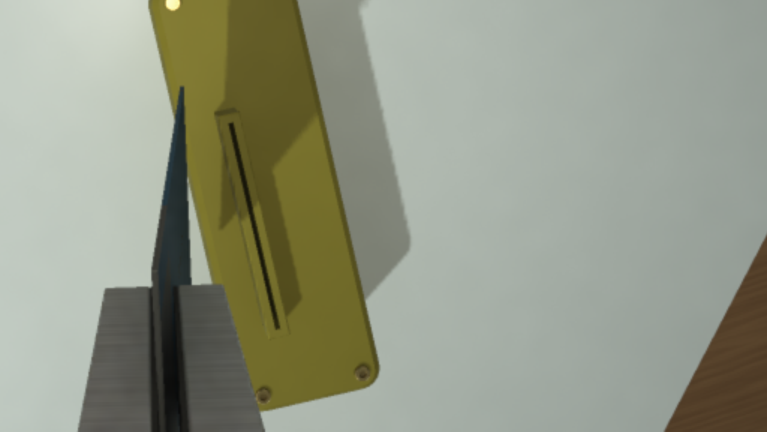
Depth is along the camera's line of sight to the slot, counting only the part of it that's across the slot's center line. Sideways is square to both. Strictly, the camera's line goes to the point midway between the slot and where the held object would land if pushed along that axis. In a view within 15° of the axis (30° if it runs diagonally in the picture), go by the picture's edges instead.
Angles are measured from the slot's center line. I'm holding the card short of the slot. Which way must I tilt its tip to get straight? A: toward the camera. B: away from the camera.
B
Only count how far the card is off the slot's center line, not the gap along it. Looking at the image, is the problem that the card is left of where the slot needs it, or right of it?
It's left of it.
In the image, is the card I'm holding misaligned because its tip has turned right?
Yes
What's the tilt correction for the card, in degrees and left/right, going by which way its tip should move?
10° left
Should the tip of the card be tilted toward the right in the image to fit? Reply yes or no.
no
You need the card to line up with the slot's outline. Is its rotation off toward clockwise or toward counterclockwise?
It's off toward clockwise.
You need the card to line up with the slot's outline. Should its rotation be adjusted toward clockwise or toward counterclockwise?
It should be adjusted toward counterclockwise.
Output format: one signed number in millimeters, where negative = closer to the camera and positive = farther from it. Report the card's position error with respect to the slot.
-18
